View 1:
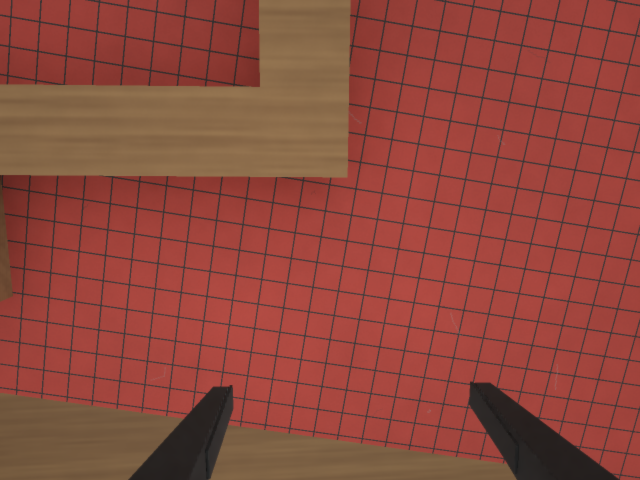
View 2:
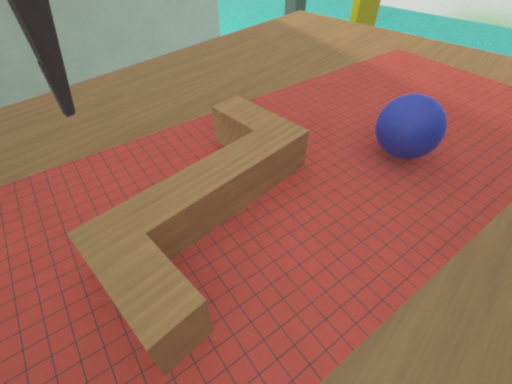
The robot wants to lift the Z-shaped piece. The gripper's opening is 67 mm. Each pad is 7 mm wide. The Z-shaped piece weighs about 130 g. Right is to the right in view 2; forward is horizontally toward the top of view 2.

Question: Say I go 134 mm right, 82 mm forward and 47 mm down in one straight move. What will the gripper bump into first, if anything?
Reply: The Z-shaped piece
